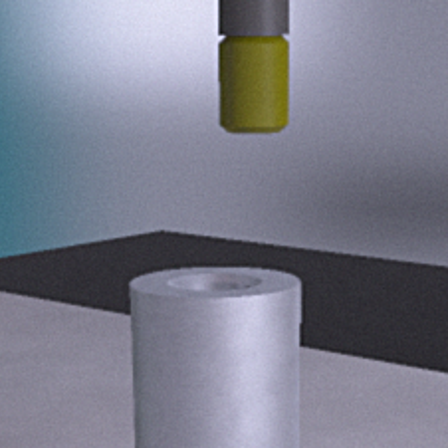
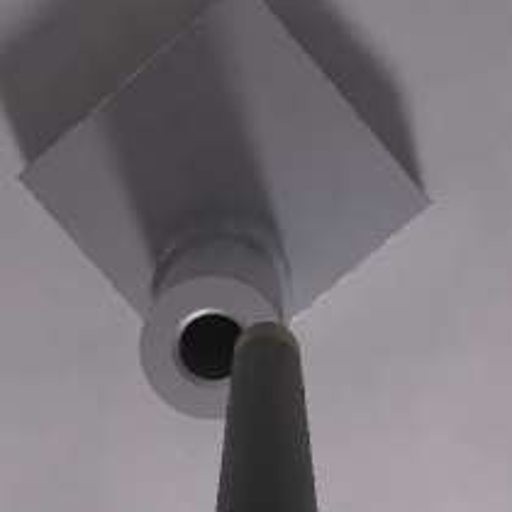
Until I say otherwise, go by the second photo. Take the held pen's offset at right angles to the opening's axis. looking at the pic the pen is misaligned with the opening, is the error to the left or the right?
to the right
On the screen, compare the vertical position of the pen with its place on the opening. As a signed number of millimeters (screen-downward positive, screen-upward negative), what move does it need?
+4 mm
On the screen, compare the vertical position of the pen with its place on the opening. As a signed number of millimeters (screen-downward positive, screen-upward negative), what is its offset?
-4 mm
